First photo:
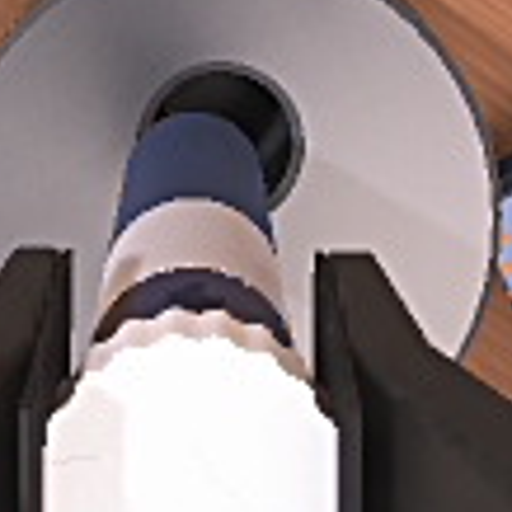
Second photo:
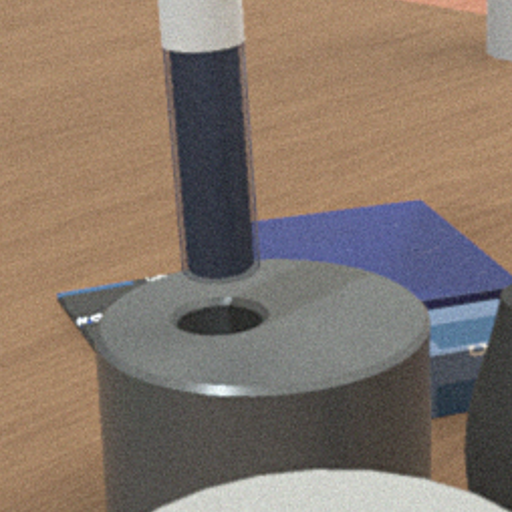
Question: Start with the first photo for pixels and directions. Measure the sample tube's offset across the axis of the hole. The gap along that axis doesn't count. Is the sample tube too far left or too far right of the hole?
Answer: left
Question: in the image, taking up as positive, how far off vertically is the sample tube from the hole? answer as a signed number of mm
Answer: -1.6 mm
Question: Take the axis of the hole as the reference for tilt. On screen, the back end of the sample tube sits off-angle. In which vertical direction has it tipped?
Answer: Up
